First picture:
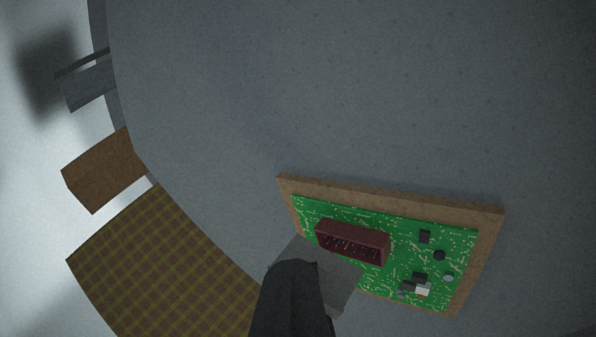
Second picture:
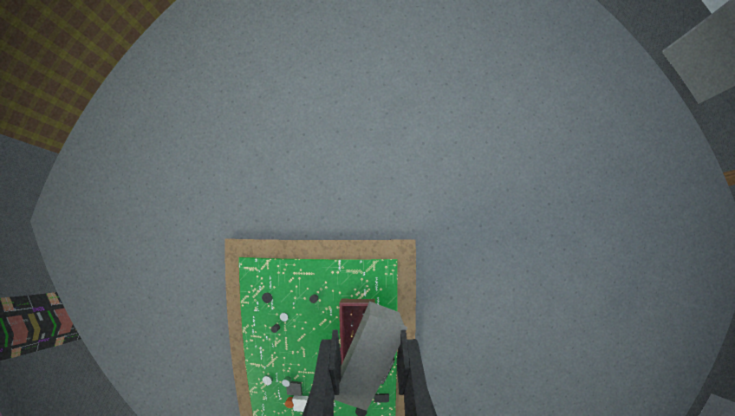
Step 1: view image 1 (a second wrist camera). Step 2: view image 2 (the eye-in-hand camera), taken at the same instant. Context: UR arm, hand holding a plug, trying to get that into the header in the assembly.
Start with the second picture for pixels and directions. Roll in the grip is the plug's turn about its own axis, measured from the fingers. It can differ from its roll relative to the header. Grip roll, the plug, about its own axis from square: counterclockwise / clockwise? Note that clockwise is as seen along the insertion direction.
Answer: Clockwise
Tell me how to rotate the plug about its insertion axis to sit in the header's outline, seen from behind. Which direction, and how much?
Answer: Counterclockwise, 23 degrees
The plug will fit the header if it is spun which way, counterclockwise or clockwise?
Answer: counterclockwise
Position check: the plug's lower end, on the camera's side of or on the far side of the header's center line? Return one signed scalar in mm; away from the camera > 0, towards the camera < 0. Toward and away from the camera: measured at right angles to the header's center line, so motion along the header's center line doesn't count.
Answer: -4.9
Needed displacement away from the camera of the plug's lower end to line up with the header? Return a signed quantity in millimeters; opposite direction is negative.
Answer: 4.9
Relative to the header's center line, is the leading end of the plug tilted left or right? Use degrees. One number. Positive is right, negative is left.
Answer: -1
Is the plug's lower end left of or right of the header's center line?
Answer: Right
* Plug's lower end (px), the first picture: (327, 257)
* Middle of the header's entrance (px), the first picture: (347, 249)
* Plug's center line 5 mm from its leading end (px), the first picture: (323, 265)
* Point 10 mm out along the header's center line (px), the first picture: (339, 262)
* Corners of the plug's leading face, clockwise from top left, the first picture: (297, 232), (364, 269), (356, 280), (295, 246)
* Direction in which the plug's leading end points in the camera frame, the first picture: [0.54, -0.53, 0.65]
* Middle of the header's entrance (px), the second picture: (357, 342)
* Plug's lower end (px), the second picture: (368, 343)
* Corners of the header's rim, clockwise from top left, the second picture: (341, 305), (372, 305), (372, 376), (343, 376)
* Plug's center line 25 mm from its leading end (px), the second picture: (368, 366)
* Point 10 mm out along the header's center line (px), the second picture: (356, 349)
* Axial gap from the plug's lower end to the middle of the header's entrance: 12.7 mm
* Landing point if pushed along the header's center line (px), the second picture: (368, 334)
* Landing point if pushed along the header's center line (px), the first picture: (339, 240)
